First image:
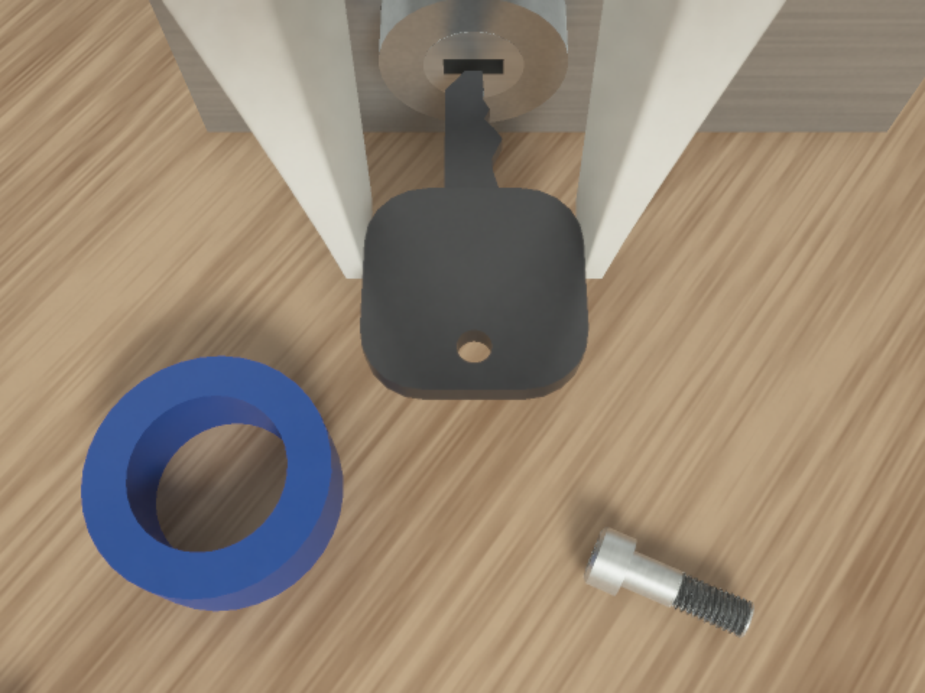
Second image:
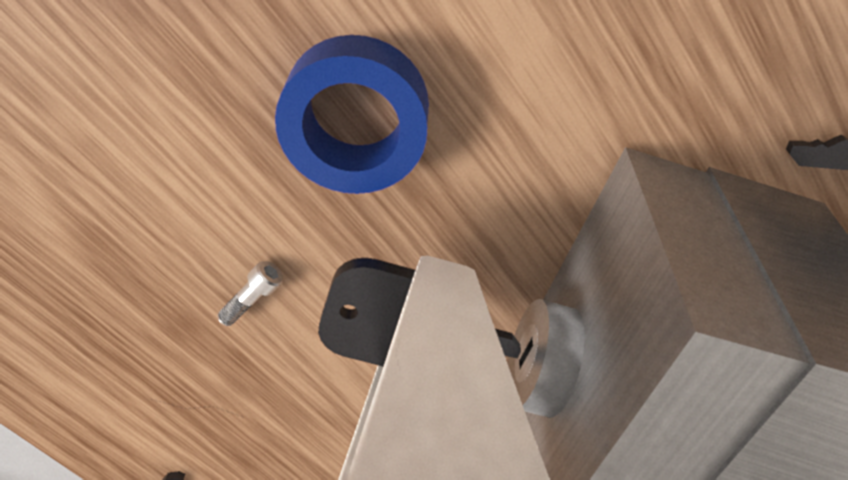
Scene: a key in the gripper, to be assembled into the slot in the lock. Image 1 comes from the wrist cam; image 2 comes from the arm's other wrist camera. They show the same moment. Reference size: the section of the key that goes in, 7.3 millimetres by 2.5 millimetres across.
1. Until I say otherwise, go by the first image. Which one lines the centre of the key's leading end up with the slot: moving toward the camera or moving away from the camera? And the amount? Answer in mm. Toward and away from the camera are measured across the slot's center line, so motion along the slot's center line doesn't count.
0.0 mm
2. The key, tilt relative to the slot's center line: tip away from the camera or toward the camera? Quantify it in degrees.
0.0°
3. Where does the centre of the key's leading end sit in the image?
(473, 76)
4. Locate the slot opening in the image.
(473, 66)
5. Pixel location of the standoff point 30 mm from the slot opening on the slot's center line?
(473, 268)
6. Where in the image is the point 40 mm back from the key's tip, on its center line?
(474, 359)
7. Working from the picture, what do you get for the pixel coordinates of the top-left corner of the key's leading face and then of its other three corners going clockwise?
(465, 70), (482, 70), (481, 82), (465, 83)
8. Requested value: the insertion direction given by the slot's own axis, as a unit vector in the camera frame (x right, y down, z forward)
[0.00, -0.92, 0.39]
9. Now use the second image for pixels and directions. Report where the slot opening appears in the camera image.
(526, 353)
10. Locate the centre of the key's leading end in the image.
(518, 351)
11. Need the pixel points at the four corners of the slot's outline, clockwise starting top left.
(532, 335), (533, 345), (519, 370), (518, 360)
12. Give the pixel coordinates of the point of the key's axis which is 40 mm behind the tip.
(345, 305)
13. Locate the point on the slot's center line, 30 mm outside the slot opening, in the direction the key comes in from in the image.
(397, 319)
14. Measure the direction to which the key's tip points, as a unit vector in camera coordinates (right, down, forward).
[0.95, 0.27, 0.15]
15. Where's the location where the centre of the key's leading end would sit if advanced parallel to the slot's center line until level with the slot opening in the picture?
(526, 353)
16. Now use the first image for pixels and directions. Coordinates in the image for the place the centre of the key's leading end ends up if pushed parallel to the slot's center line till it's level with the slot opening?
(473, 66)
